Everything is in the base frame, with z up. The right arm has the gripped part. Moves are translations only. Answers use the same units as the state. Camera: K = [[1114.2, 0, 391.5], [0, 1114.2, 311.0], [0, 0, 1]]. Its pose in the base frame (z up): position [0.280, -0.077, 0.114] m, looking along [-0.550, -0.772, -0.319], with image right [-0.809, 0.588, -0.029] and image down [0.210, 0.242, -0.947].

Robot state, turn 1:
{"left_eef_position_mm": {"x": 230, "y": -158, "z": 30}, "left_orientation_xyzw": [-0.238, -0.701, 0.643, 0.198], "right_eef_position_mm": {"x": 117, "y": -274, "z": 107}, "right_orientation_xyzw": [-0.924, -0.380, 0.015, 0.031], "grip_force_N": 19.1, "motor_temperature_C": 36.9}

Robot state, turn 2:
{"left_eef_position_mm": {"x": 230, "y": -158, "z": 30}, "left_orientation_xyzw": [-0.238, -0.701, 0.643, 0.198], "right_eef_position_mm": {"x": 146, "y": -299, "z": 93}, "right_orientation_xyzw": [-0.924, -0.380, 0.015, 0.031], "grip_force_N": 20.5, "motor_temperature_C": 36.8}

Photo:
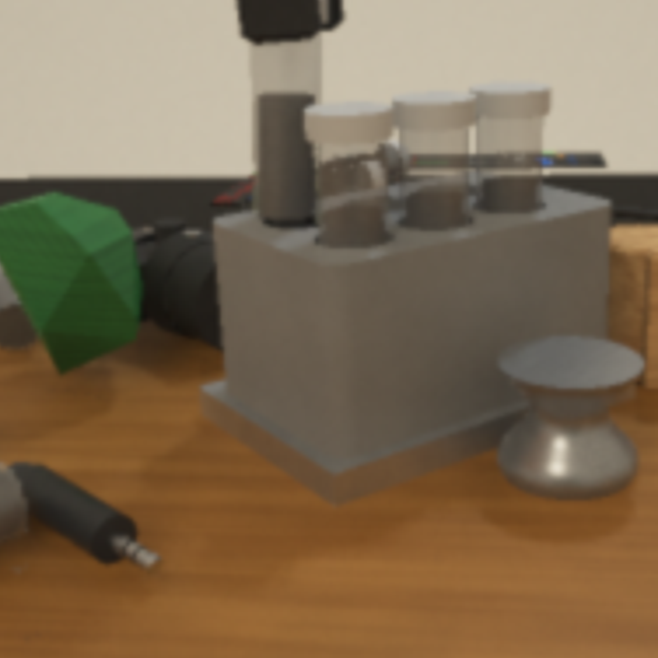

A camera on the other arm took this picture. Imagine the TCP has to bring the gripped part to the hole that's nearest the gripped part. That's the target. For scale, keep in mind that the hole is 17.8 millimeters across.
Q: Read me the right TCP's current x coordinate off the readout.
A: 146 mm
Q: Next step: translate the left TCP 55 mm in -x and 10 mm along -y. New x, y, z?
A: {"x": 175, "y": -168, "z": 30}
